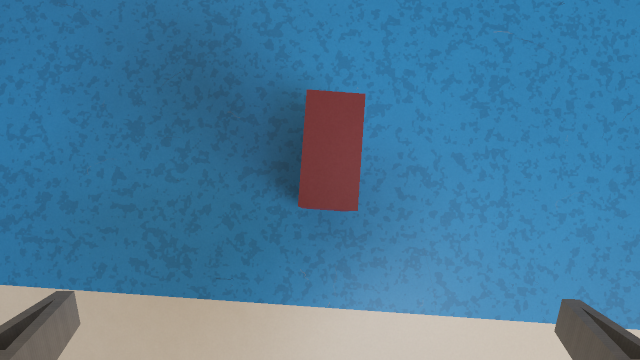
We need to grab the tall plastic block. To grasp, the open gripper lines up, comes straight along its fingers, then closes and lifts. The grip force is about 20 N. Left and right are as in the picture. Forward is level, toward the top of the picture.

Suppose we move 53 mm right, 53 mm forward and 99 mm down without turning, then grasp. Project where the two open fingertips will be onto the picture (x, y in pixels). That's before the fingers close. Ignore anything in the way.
[324, 134] and [558, 139]

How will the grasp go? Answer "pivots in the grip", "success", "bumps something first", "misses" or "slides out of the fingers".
bumps something first
